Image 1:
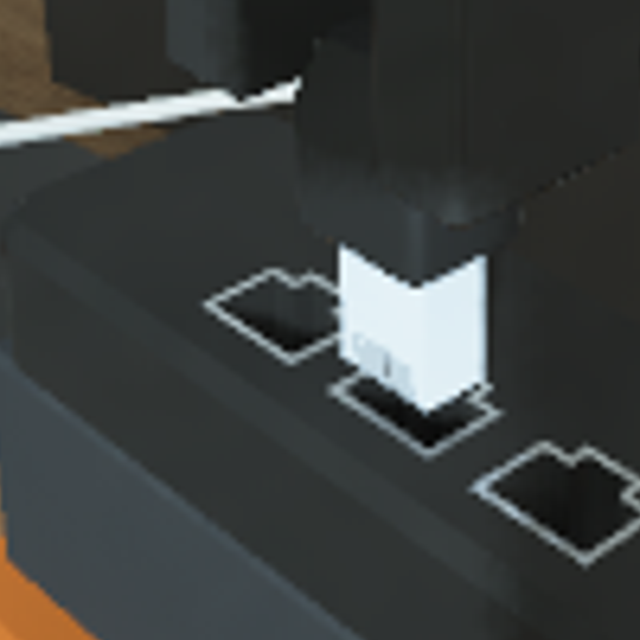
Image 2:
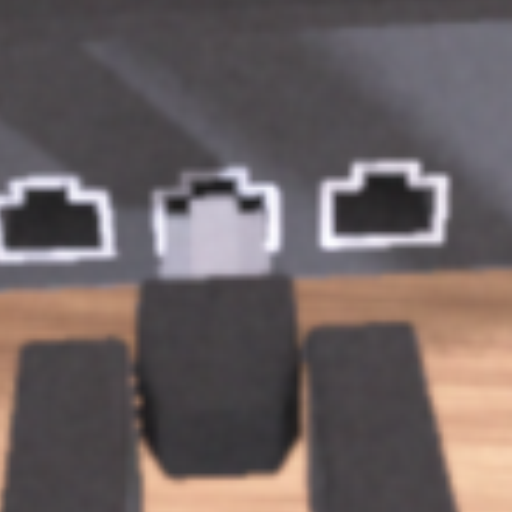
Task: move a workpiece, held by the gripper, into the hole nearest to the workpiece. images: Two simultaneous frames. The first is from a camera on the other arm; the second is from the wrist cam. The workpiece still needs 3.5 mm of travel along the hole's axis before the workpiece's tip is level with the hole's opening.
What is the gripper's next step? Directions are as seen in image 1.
It's lined up and straight, so guide it straight in.
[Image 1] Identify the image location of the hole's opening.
(414, 401)
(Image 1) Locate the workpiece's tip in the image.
(412, 370)
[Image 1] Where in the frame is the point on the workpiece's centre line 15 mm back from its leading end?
(409, 229)
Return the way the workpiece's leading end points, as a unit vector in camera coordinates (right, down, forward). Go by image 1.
[-0.04, 0.91, 0.41]
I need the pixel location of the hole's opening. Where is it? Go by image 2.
(216, 219)
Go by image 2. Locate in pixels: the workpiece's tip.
(215, 237)
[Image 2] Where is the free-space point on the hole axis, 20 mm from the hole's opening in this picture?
(219, 329)
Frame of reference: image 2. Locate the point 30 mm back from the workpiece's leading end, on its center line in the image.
(220, 417)
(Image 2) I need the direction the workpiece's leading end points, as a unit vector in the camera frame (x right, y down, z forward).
[0.00, -0.64, 0.77]
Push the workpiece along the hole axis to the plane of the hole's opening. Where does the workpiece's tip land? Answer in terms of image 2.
(214, 219)
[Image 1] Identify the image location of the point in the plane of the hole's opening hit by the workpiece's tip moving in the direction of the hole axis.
(413, 401)
